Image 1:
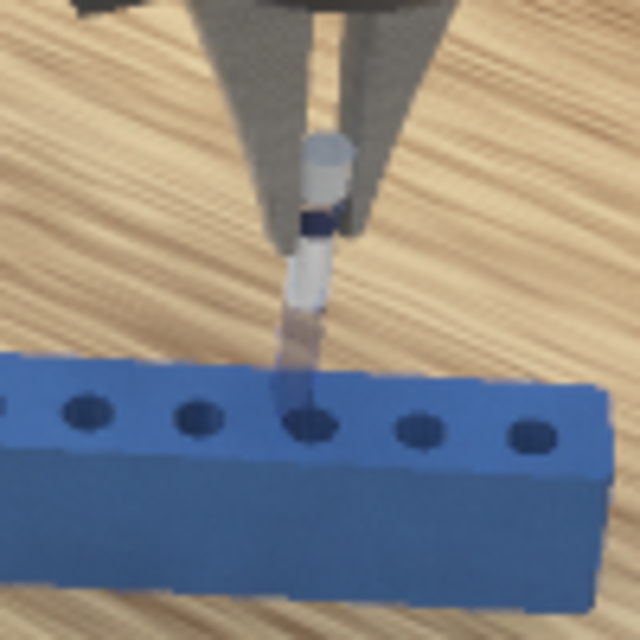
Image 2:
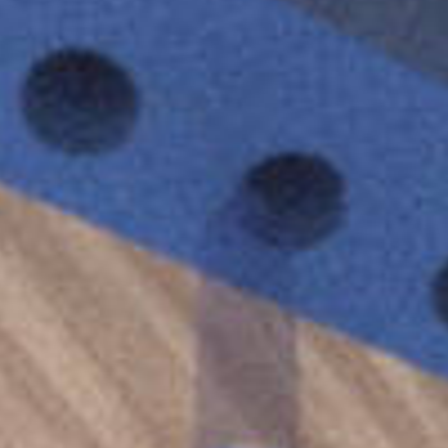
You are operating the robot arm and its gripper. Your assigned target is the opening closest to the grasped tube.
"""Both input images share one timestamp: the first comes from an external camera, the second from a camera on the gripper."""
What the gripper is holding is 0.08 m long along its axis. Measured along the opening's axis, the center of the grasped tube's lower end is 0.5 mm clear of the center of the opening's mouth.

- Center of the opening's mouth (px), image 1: (310, 425)
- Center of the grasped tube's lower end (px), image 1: (287, 425)
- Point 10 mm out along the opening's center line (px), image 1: (312, 389)
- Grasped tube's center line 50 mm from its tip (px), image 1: (311, 258)
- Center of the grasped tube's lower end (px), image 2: (244, 195)
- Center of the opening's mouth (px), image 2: (291, 202)
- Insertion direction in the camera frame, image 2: [0.00, -0.59, 0.81]
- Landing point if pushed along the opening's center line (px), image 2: (244, 192)
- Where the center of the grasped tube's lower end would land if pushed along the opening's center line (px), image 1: (287, 427)
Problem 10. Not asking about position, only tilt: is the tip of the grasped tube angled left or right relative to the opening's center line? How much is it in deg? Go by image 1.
Left, 3.2 degrees
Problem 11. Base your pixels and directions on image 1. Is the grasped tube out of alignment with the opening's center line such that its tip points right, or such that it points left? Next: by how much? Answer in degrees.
Left, 3.2 degrees
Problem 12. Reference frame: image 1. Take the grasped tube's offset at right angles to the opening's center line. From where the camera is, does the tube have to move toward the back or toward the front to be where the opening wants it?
back
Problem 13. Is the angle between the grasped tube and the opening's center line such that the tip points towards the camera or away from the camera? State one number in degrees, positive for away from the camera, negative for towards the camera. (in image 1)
5.4
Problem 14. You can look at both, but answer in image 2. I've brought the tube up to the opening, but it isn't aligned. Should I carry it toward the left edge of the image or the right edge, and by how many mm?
The right edge, 4.8 mm
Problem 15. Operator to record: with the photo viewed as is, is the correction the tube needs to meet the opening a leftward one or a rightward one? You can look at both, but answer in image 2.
Rightward
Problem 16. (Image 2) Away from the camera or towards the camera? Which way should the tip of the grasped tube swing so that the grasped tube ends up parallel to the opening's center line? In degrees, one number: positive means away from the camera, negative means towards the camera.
6.3
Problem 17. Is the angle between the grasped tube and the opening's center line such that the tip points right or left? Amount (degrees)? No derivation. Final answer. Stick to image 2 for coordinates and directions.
0.0 degrees
